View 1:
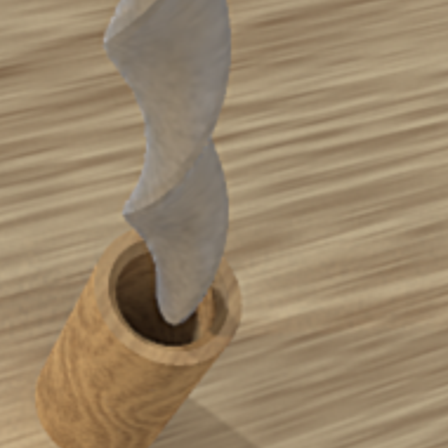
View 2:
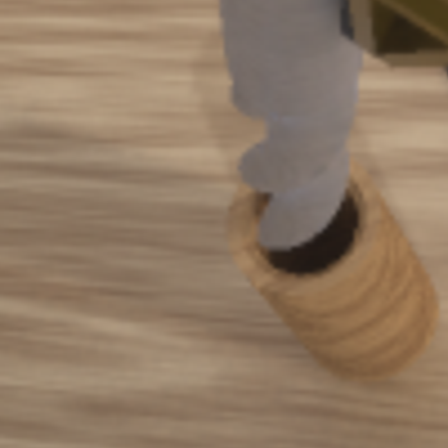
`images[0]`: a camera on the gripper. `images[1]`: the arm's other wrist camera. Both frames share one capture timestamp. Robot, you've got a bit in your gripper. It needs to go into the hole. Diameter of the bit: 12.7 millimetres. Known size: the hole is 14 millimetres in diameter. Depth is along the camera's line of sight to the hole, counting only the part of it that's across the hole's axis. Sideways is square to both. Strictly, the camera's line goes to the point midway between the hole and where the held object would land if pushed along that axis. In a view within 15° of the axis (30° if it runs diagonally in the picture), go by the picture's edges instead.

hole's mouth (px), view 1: (169, 294)
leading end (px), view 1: (179, 280)
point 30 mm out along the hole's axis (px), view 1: (244, 176)
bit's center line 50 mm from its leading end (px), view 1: (166, 38)
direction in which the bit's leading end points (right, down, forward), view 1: [0.00, 0.33, 0.94]
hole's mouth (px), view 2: (302, 219)
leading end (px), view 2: (293, 207)
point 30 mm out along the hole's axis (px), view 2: (235, 123)
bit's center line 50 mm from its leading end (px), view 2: (294, 103)
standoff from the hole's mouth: 4.0 mm
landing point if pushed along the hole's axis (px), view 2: (301, 218)
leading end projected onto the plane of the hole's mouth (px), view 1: (170, 294)
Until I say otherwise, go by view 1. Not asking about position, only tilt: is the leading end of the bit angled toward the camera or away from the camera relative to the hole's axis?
away
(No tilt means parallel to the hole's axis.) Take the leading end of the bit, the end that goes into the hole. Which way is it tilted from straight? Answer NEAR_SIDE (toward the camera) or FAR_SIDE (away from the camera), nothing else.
FAR_SIDE
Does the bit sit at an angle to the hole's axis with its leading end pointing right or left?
right
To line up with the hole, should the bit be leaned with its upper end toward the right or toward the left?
Its upper end should be leaned toward the right.
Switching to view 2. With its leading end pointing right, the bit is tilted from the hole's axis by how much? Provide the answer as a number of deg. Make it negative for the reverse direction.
-15
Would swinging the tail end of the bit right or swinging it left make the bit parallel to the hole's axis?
left
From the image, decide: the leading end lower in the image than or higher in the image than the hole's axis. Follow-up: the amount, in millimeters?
higher, 0.1 mm
